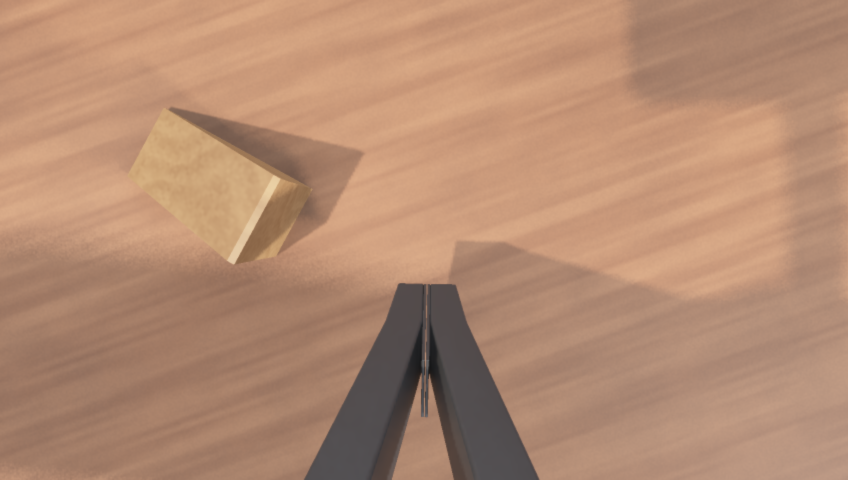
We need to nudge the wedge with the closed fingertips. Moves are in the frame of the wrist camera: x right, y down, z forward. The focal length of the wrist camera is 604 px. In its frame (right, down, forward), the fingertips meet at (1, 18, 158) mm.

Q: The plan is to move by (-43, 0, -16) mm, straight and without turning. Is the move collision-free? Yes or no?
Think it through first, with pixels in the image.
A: Path of the gripper's tip: (426, 309) to (246, 317)
Height above the table: 36 mm to 52 mm
Nothing is in the way.
Answer: Yes
